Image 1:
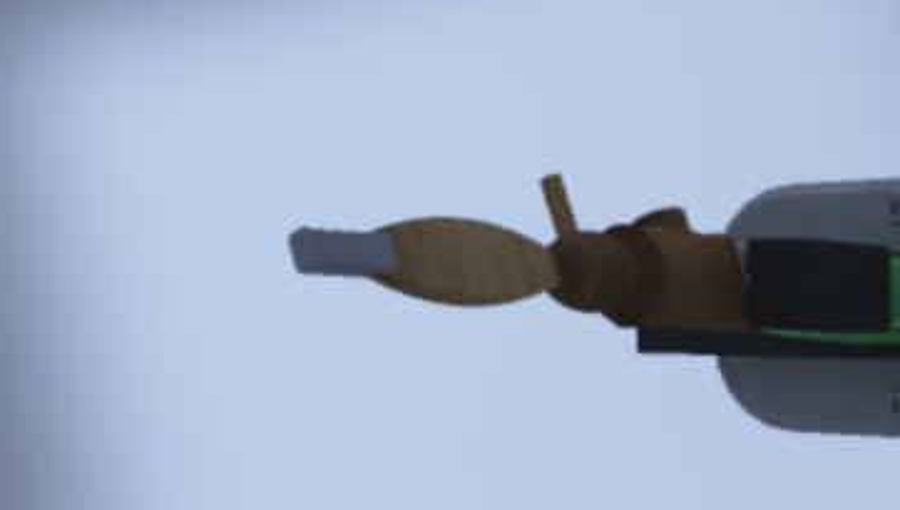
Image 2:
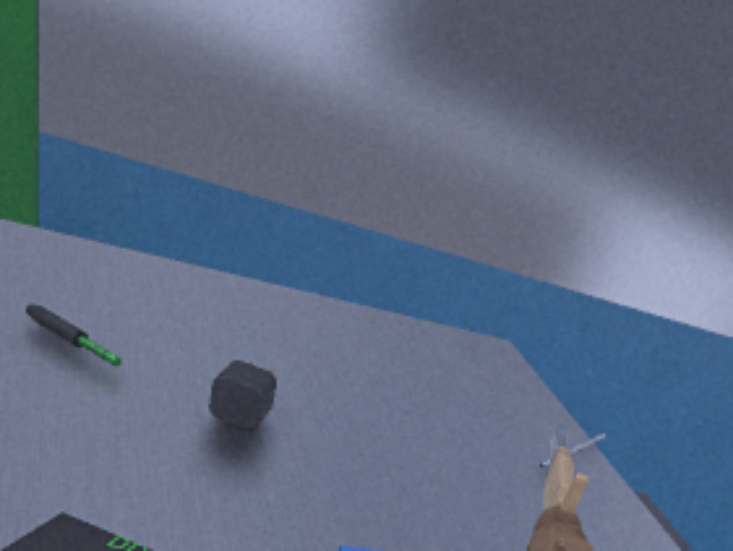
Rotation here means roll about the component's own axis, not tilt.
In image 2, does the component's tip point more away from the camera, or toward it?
away

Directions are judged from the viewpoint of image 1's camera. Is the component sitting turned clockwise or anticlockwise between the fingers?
anticlockwise
